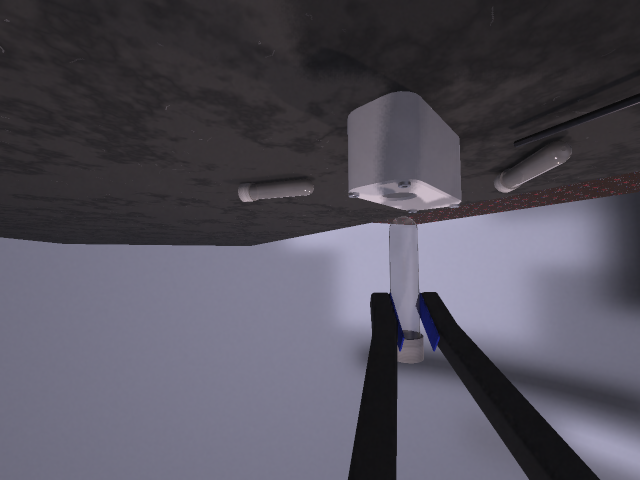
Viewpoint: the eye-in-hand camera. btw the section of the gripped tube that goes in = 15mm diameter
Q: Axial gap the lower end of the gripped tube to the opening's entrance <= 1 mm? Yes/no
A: no
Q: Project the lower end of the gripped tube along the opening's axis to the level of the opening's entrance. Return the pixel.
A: (402, 196)
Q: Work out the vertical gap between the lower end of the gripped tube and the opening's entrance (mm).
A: 11 mm
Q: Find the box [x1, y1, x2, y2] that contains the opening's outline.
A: [382, 193, 414, 200]
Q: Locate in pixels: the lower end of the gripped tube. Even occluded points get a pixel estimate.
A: (402, 216)
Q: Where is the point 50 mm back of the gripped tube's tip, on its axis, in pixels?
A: (404, 310)
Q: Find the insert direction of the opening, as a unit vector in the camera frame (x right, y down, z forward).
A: [-0.01, -1.00, 0.05]
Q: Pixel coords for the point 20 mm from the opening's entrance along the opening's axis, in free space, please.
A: (398, 233)
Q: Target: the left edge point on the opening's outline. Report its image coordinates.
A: (381, 198)
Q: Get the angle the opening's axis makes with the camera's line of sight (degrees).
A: 78 degrees
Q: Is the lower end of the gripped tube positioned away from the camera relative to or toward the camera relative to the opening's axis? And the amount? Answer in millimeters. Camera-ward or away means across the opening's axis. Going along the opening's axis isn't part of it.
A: Unclear from this view: probably between 8 mm toward and 3 mm away. A closer look or another angle would help.
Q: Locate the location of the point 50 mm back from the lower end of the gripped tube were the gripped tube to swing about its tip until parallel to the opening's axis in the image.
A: (404, 310)
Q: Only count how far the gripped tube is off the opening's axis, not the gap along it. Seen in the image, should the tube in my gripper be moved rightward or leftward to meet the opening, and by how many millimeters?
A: Leftward, 2 mm
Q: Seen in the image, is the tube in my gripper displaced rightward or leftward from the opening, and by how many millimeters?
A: Rightward, 2 mm
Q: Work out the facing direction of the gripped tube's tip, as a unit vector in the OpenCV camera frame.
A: [-0.01, -1.00, 0.05]
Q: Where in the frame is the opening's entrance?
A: (398, 196)
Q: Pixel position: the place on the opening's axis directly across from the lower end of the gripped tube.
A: (398, 217)
